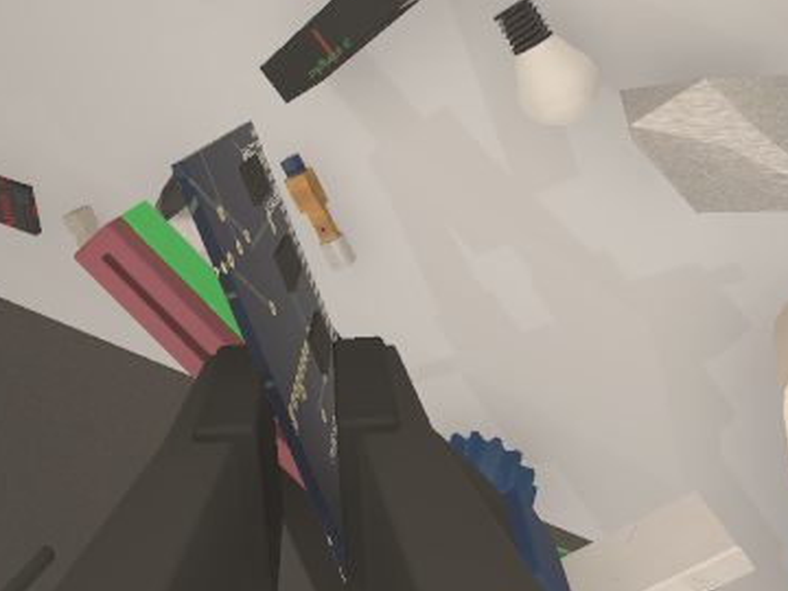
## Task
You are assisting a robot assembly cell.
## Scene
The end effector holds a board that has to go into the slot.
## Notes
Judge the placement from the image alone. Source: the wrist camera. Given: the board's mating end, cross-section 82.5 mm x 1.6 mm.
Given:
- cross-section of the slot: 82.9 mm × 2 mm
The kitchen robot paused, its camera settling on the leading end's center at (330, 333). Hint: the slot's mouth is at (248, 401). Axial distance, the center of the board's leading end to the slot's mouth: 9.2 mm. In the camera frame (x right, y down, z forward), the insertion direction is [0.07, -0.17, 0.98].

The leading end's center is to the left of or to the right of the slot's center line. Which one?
right
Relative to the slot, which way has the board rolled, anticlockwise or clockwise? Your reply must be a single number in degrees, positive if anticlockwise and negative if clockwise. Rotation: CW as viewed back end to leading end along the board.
-23
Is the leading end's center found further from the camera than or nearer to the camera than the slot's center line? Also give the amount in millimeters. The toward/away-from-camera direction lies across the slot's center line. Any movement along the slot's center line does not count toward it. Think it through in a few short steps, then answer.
Leading end at (330, 333), slot at (248, 401)
Gap along the axis ≈ 9.2 mm
Pushed straight in, it lands at (333, 314)
Its miss has a component of 106.4 px nearer to the camera
Scale that way ≈ 4.65 px/mm
Offset = 106.4 / 4.65 = 22.9 mm
Answer: 22.9 mm nearer
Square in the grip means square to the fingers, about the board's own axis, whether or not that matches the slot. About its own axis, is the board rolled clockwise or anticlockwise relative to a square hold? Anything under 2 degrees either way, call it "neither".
anticlockwise
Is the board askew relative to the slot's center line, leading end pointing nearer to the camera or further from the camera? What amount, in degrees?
1 degree nearer
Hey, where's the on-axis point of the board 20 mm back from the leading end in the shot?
(322, 388)
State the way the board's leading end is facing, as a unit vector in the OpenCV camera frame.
[0.08, -0.19, 0.98]
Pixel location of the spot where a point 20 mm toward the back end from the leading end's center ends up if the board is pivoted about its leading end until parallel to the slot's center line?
(323, 386)
